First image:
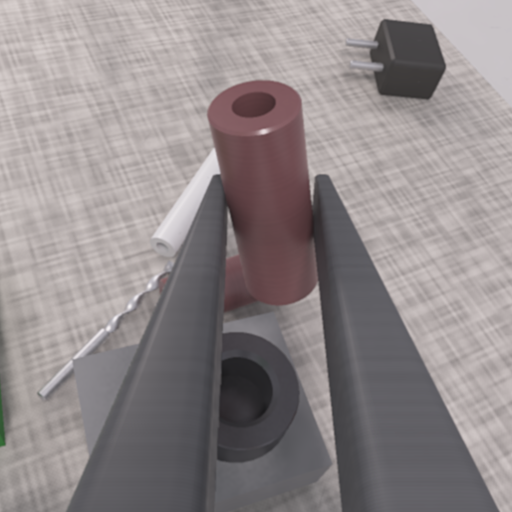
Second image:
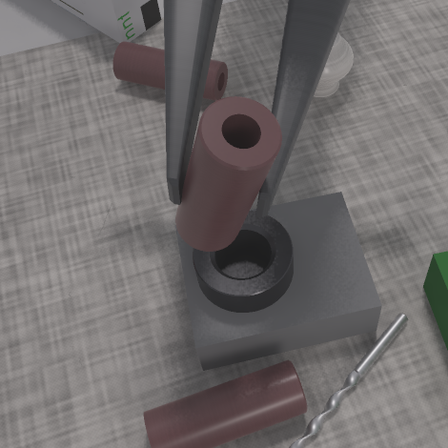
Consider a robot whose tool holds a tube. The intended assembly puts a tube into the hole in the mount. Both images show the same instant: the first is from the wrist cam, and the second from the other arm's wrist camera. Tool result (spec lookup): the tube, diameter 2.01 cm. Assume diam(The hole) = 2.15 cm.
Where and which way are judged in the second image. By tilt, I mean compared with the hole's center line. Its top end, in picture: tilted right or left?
right
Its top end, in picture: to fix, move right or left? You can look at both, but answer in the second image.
left
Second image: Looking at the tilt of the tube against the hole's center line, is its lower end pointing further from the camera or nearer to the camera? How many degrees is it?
14 degrees further
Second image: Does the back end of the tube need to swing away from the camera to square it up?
Yes
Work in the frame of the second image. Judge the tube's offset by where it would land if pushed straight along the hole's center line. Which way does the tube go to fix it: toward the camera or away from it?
Away from the camera, 13.0 mm.
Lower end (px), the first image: [281, 276]
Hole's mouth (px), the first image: [239, 387]
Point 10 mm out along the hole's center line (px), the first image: [244, 374]
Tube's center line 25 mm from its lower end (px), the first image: [270, 209]
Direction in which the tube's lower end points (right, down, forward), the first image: [0.14, 0.71, 0.69]
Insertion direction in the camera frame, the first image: [-0.15, 0.59, 0.79]
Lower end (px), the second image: [208, 221]
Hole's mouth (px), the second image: [242, 251]
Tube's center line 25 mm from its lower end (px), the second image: [220, 186]
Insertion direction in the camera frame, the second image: [0.01, 0.57, 0.82]
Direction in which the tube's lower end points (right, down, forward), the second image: [-0.26, 0.40, 0.88]
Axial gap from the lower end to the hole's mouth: 41.8 mm
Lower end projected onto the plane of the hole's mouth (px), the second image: [221, 285]
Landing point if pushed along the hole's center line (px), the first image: [257, 342]
